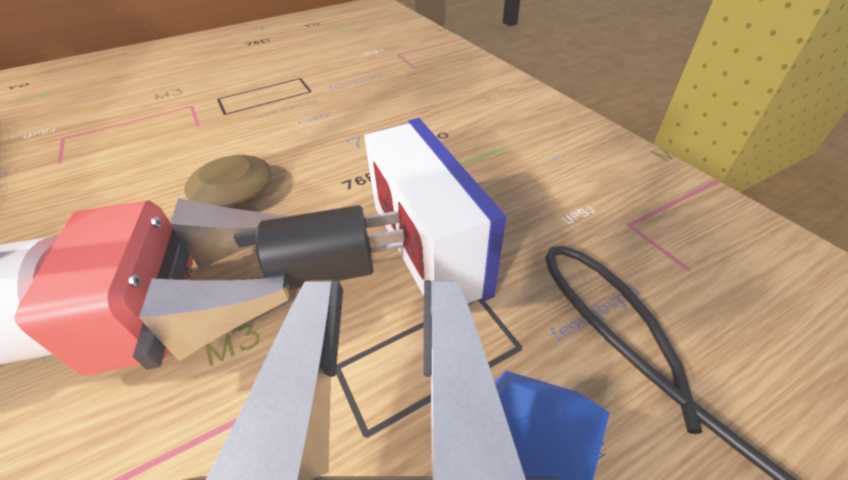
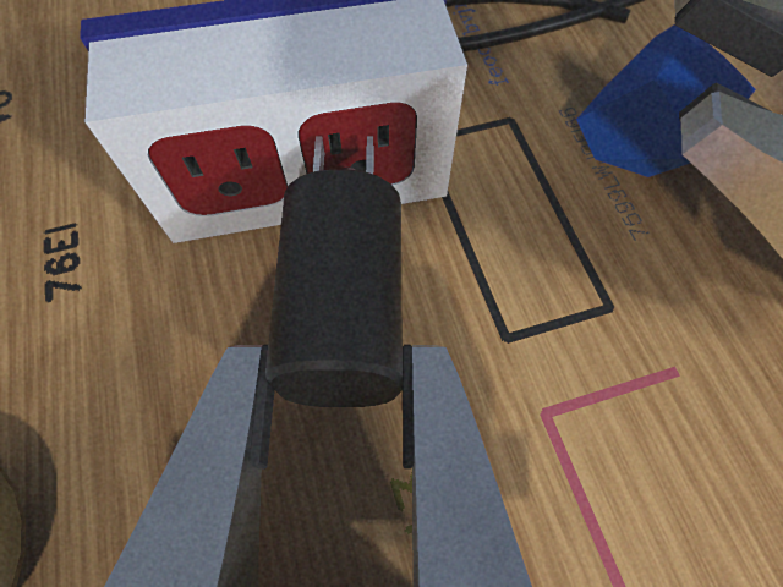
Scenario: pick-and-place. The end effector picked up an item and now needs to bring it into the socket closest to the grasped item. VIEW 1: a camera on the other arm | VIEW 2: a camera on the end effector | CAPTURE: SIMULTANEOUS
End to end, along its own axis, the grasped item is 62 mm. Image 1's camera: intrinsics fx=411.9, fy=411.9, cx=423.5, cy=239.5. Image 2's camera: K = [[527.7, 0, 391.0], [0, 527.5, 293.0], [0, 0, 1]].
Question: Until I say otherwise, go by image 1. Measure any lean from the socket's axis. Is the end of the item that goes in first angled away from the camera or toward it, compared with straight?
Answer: toward
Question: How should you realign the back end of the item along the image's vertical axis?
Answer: Tilt it down
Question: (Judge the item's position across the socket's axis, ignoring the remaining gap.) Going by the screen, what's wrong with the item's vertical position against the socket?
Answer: It's high
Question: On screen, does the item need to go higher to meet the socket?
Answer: No
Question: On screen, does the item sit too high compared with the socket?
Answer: Yes
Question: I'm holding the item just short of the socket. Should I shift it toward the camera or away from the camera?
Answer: I should shift it toward the camera.
